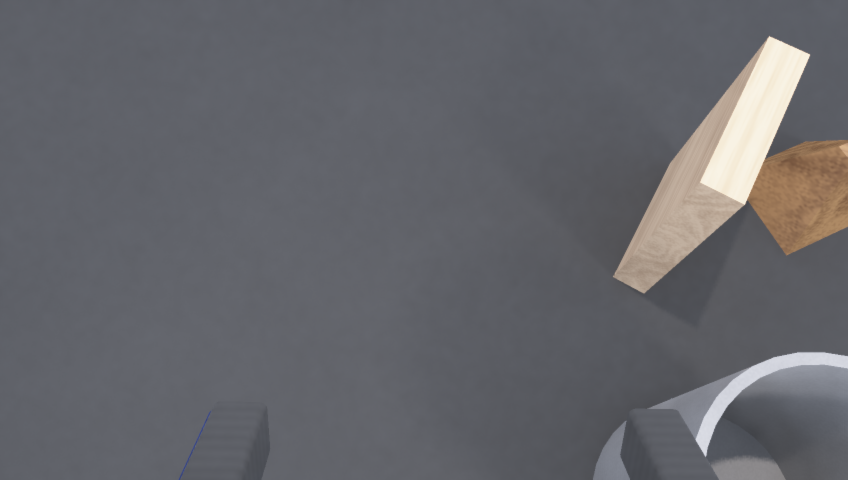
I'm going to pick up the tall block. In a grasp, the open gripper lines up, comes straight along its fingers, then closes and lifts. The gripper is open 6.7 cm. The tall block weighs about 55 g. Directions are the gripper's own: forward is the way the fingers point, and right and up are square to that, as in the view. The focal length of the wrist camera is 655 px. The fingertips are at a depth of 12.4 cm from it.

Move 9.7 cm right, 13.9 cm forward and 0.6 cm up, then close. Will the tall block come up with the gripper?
Yes

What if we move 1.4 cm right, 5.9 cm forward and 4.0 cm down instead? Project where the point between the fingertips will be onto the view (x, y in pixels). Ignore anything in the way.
[479, 408]

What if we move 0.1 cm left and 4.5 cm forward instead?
[434, 313]

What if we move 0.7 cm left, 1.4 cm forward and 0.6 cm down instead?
[407, 406]

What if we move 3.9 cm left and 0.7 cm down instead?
[243, 454]

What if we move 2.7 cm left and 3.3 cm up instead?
[295, 270]

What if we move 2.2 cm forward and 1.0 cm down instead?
[440, 402]
